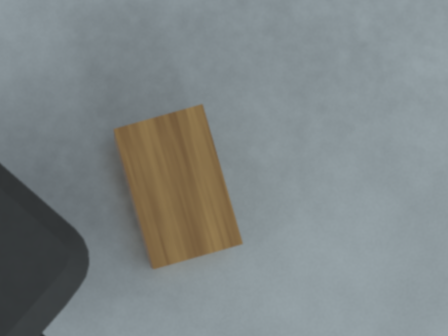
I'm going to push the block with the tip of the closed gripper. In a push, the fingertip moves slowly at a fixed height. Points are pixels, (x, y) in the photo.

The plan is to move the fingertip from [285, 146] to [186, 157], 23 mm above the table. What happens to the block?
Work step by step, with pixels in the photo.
In the photo, it goes mostly left.
The center of mass is at [175, 189].
The push's line passes above the center of mass.
Pushing left, above the center of mass, turns it counterclockwise.
Answer: It slides, and turns counterclockwise by about 25° (seen from above).
